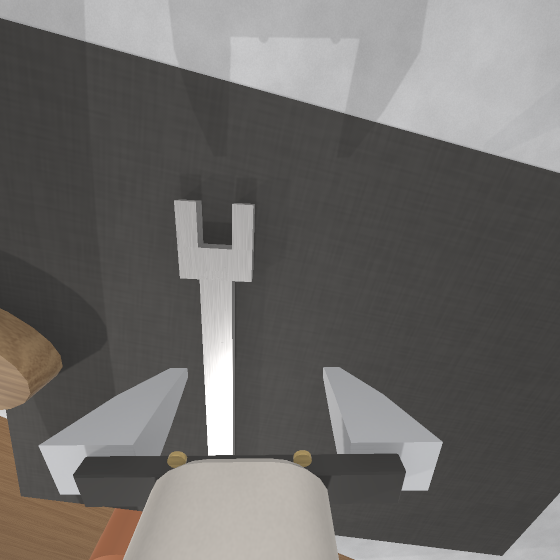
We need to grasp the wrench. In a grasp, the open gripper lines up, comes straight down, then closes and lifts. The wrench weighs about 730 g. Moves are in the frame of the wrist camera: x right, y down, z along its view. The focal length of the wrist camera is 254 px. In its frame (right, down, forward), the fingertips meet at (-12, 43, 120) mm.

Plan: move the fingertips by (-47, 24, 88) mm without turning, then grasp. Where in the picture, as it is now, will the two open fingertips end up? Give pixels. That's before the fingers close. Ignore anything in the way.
(169, 362) and (247, 361)

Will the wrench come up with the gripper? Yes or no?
Yes

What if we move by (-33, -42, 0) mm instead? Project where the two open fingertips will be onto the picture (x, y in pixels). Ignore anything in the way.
(118, 283) and (254, 283)

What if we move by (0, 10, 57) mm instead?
(217, 357) and (309, 356)

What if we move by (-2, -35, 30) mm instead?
(203, 293) and (311, 293)

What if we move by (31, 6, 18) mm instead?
(257, 369) and (374, 369)

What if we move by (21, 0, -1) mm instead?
(230, 372) and (367, 371)

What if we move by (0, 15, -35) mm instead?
(150, 453) and (340, 451)

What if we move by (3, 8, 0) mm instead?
(194, 389) and (329, 388)

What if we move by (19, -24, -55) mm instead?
(184, 357) and (434, 356)
